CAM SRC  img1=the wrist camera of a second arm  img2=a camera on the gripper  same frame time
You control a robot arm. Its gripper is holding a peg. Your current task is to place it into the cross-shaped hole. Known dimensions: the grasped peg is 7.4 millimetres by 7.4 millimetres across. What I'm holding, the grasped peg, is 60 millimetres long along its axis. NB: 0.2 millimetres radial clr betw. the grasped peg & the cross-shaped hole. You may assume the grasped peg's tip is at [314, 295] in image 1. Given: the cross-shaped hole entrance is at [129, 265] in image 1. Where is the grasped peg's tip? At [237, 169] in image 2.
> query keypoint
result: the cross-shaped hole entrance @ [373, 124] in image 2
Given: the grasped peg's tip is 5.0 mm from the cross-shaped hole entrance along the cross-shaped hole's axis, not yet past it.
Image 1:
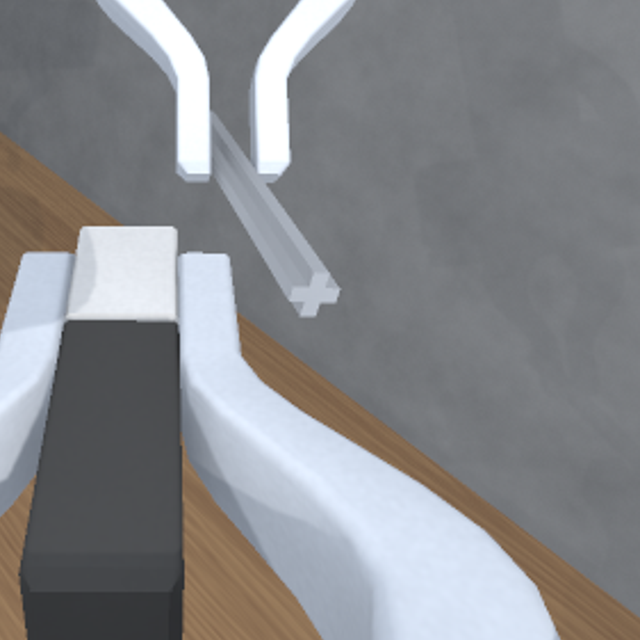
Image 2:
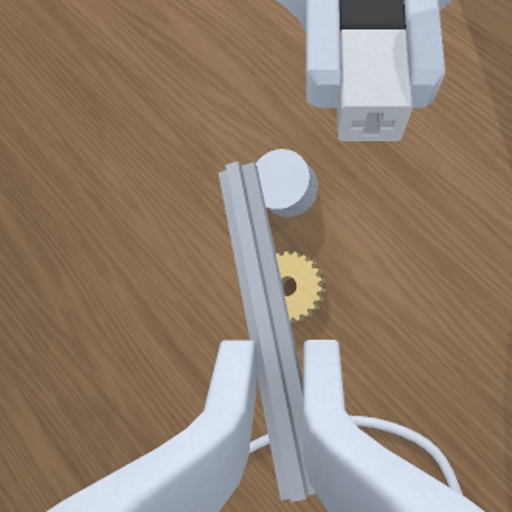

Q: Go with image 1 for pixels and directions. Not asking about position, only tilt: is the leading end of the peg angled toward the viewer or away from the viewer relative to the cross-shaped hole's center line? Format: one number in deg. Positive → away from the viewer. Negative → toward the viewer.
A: -2
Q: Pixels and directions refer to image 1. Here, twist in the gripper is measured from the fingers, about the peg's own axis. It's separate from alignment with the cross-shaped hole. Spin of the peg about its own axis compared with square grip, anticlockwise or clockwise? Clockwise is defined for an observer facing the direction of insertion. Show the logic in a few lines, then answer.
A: Across its leading end, its midline runs from [291, 293] to [337, 296]
Square in the fingers, that would run from [290, 298] to [338, 291]
So it's rolled about 12° anticlockwise
=> anticlockwise
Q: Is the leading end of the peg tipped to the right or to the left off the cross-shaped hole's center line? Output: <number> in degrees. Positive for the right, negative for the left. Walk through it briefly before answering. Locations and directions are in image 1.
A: Leading end at [314, 295]
50 mm back along its center line: [217, 146]
If it were straight, that would be at [271, 131]
The difference has a component of 54.8 px to the left
At about 4.95 px/mm, that's 54.8 / 4.95 = 11.1 mm
Its back end leans asin(11.1 / 50) = 13° that way, so its leading end points to the right
=> 13
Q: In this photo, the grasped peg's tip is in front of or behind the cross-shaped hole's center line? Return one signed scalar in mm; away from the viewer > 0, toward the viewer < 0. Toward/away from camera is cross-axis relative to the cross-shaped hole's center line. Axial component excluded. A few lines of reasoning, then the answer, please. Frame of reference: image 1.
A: Image 1: leading end at [314, 295], cross-shaped hole at [129, 265]
Image 2: leading end at [237, 169], cross-shaped hole at [373, 124]
Let g be the gap along the axis, d the offset away from image 1's camera, and s the offset to the right in image 1
s ≈ 24.7 mm
In image 1 it looks -2.3 mm out along the axis: 0.61 g - 0.77 d + 0.16 s = -2.3
In image 2 it looks 6.7 mm out along the axis: 0.87 g + 0.48 d - 0.14 s = 6.7
Solving: g = 5.0 mm, d = 12.1 mm
=> 12.1
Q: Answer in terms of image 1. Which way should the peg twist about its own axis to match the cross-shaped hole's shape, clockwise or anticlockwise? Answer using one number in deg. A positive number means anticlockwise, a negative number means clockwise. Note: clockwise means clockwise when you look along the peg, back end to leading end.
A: -12
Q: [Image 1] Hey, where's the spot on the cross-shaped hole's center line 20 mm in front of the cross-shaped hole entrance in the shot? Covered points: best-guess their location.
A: [135, 185]
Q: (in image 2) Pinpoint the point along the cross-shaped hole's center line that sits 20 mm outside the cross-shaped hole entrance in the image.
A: [378, 226]
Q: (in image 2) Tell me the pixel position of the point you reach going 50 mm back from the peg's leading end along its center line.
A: [290, 431]
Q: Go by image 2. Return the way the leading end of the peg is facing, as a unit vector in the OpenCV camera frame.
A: [-0.22, -0.94, 0.25]
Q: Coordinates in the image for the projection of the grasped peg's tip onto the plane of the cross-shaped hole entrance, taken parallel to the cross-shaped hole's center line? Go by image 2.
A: [238, 147]
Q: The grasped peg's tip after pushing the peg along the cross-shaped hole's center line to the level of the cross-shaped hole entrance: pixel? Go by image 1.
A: [321, 319]
